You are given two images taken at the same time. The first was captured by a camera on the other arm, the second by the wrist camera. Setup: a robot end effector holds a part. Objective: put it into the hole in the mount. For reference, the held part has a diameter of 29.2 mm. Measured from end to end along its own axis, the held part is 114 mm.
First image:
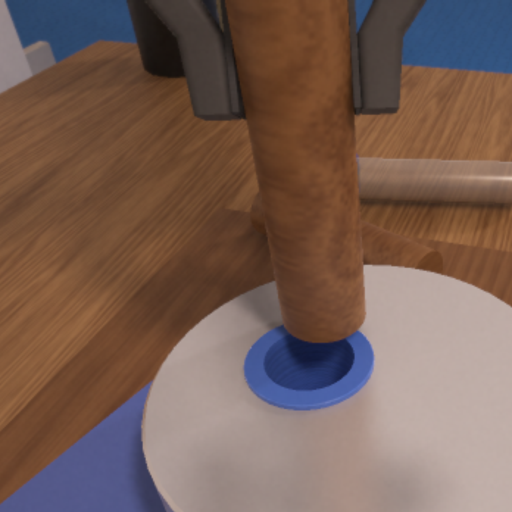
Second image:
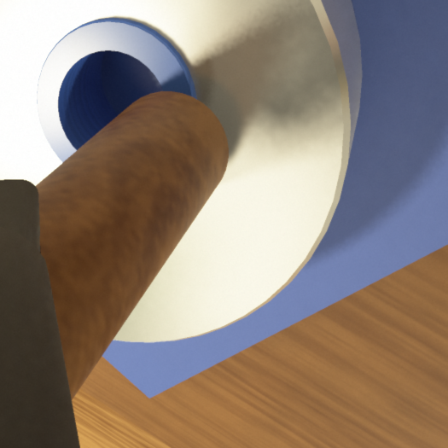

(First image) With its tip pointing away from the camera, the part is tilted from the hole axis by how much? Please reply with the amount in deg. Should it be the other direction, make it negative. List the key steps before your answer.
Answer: Tip at [324, 314]
50 mm back along its center line: [309, 187]
If it were straight, that would be at [309, 182]
The difference has a component of 3.9 px toward the camera
At about 1.6 px/mm, that's 3.9 / 1.6 = 2.4 mm
Its back end leans asin(2.4 / 50) = 3° that way, so its tip points away from the camera
Answer: 3
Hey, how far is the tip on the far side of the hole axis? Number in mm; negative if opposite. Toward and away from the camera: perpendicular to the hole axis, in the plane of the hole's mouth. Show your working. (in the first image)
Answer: The first image: tip at [324, 314], hole at [309, 358]
The second image: tip at [168, 152], hole at [110, 113]
Let g be the gap along the axis, d the offset away from the first image's camera, and s the offset to the right in the first image
s ≈ 6.9 mm
In the first image it looks 14.7 mm out along the axis: 0.75 g + 0.67 d - 0.01 s = 14.7
In the second image it looks -4.4 mm out along the axis: 0.49 g - 0.64 d + 0.59 s = -4.4
Solving: g = 4.7 mm, d = 16.8 mm
Answer: 16.8
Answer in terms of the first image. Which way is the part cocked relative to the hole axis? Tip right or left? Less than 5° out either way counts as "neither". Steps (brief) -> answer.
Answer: Tip at [324, 314]
50 mm back along its center line: [309, 187]
If it were straight, that would be at [309, 182]
The difference has a component of 0.8 px left
At about 3.39 px/mm, that's 0.8 / 3.39 = 0.2 mm
Its back end leans asin(0.2 / 50) = 0° that way
Answer: neither
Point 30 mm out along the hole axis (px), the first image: [299, 285]
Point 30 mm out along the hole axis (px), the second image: [58, 161]
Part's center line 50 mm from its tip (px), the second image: [73, 258]
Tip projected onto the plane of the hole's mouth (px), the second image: [173, 144]
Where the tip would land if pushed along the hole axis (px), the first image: [325, 324]
